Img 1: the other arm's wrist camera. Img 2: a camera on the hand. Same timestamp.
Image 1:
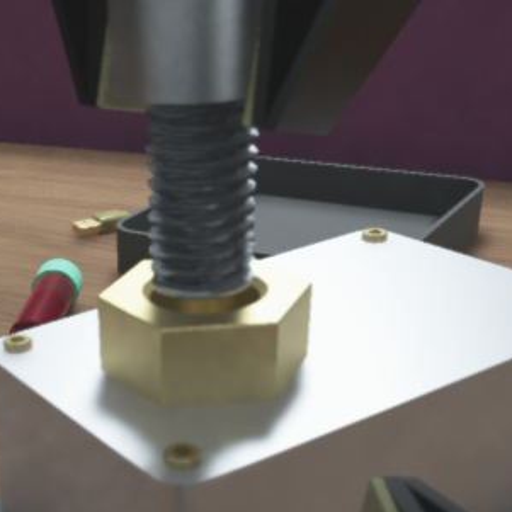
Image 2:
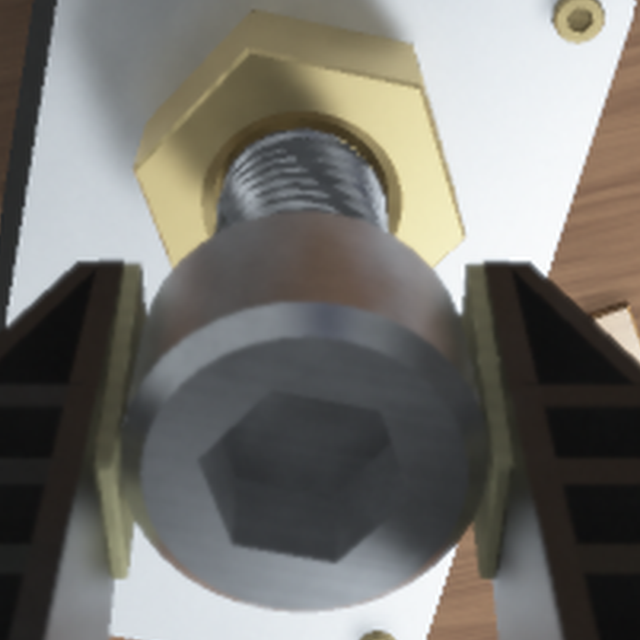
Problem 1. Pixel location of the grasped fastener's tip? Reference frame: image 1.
(201, 282)
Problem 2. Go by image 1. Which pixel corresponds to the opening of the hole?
(204, 288)
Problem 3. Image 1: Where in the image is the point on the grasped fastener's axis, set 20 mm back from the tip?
(200, 151)
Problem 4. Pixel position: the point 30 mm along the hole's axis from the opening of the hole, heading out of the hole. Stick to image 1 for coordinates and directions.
(206, 88)
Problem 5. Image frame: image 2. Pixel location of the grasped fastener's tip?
(300, 202)
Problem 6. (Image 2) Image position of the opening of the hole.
(301, 205)
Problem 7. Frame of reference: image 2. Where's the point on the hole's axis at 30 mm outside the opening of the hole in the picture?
(301, 367)
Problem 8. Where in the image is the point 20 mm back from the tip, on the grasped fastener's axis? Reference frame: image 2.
(302, 301)
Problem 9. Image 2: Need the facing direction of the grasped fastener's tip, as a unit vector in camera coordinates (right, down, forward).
[-0.01, -0.39, 0.92]
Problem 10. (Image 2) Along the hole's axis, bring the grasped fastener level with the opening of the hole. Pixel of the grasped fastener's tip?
(301, 196)
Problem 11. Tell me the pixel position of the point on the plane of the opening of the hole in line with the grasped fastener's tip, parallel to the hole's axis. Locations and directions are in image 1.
(201, 290)
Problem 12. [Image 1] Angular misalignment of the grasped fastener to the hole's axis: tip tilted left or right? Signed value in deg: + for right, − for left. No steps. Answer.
0.7
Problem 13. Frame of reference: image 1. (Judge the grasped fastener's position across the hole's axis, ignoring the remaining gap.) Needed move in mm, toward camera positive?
-0.7 mm
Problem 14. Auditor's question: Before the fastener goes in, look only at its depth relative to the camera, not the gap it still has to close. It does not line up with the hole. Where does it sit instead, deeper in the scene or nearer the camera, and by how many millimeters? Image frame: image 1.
Nearer the camera, 0.7 mm
